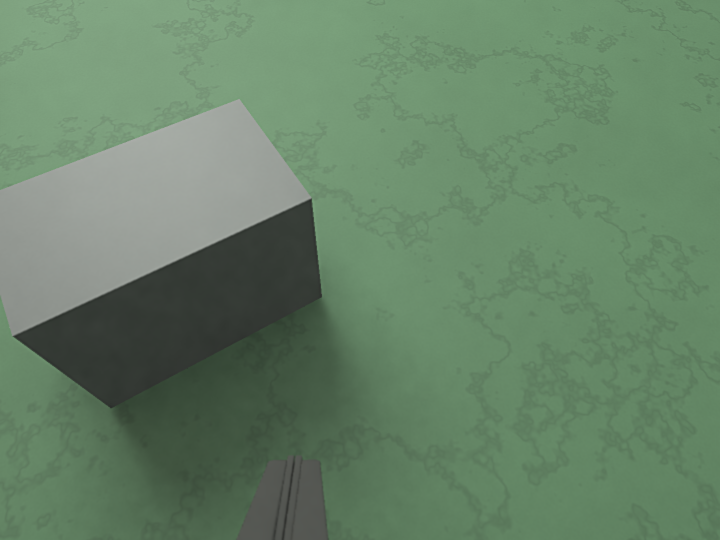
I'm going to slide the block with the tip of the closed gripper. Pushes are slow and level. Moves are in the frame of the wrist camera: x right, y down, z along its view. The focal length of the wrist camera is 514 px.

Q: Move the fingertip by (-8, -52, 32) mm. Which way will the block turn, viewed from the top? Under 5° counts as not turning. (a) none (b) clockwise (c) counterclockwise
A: c

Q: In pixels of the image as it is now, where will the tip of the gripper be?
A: (278, 207)

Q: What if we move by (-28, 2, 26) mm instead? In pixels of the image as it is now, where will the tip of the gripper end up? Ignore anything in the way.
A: (186, 444)

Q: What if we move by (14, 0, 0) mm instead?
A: (374, 479)

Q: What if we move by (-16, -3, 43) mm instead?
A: (253, 401)

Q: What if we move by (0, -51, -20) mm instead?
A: (278, 175)

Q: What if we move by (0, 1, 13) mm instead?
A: (304, 459)
